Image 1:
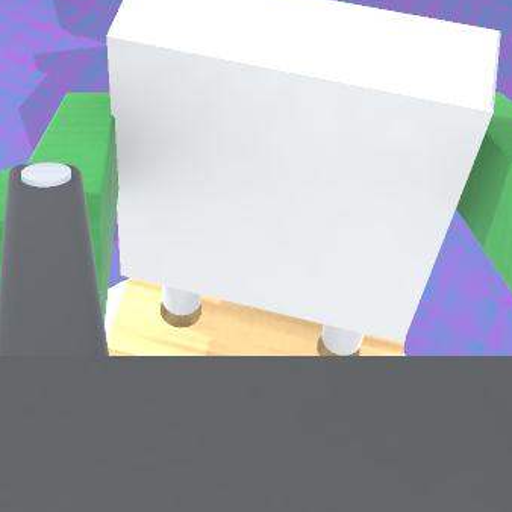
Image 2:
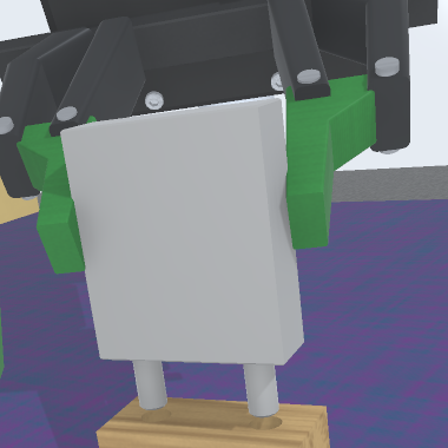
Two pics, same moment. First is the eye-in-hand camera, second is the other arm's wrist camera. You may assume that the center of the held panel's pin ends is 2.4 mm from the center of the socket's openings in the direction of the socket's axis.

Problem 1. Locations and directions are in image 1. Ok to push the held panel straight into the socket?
Yes. It's lined up and straight, so push it straight in.

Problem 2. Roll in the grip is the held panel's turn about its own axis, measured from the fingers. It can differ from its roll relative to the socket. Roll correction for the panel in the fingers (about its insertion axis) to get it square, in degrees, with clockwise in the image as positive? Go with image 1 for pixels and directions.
-16°
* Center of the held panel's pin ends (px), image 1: [260, 319]
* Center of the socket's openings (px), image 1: [258, 328]
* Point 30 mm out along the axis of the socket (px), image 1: [276, 212]
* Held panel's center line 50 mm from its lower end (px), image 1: [294, 94]
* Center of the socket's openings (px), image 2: [209, 419]
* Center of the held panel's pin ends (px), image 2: [207, 409]
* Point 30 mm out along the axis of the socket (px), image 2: [189, 281]
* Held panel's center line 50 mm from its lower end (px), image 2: [174, 167]
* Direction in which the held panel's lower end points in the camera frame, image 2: [0.15, 0.94, 0.32]
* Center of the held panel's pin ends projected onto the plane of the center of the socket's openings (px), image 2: [208, 419]
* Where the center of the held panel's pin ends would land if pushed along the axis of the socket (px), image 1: [258, 327]
